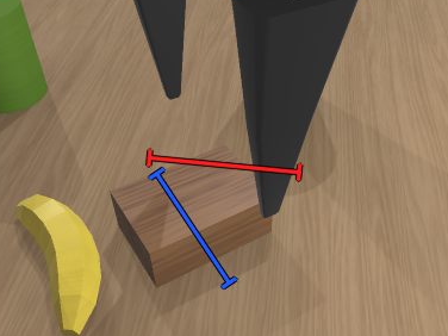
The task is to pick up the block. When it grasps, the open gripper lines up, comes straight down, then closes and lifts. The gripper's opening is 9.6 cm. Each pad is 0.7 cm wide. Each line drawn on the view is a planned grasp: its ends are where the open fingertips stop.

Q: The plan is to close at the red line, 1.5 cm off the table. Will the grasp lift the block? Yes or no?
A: No
